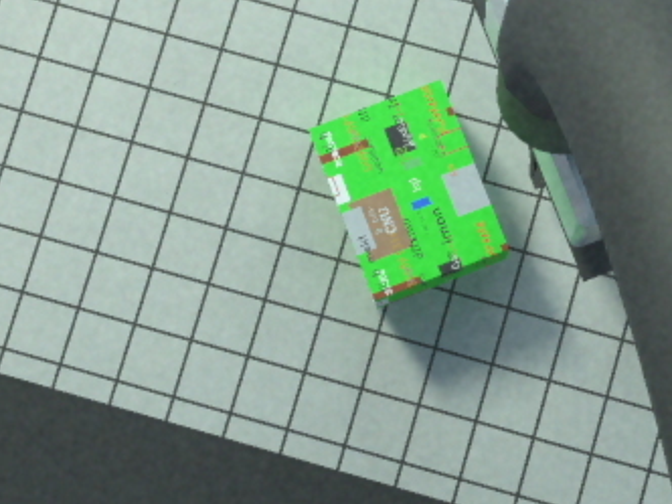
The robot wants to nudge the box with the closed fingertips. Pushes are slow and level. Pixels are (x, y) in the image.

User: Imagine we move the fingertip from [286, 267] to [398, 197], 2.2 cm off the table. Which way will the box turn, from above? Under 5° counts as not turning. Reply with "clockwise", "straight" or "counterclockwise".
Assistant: straight
